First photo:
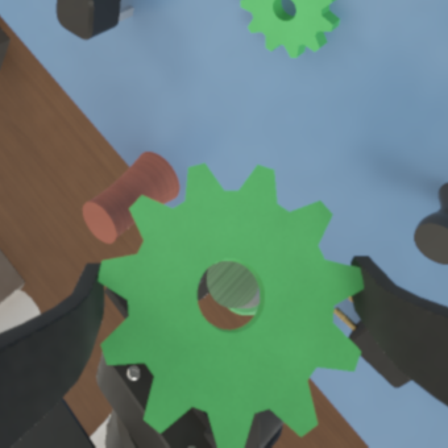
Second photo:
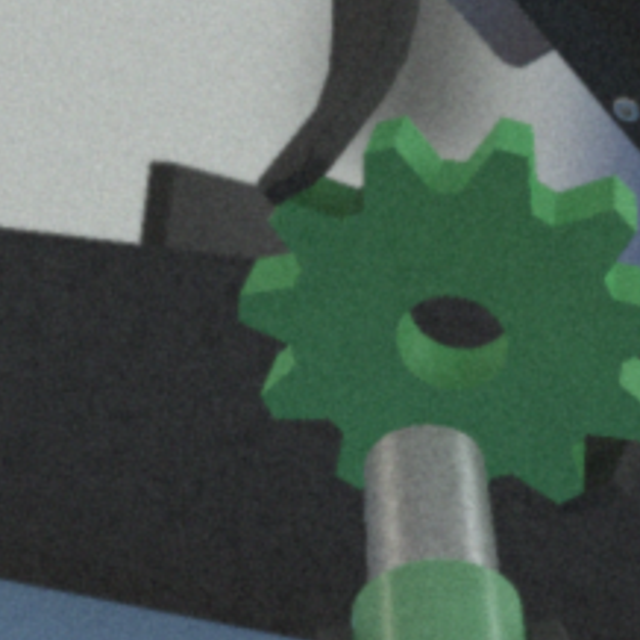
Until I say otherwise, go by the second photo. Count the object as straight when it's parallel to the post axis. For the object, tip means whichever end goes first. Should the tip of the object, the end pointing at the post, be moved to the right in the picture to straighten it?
Yes
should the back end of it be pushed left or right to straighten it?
left
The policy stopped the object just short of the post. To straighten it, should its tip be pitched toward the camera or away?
Its tip should be pitched away from the camera.
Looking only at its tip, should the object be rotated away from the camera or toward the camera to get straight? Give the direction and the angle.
Away from the camera, 10.9°
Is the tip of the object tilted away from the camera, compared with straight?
No
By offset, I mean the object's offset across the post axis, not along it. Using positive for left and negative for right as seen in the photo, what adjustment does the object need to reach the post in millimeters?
+4.7 mm
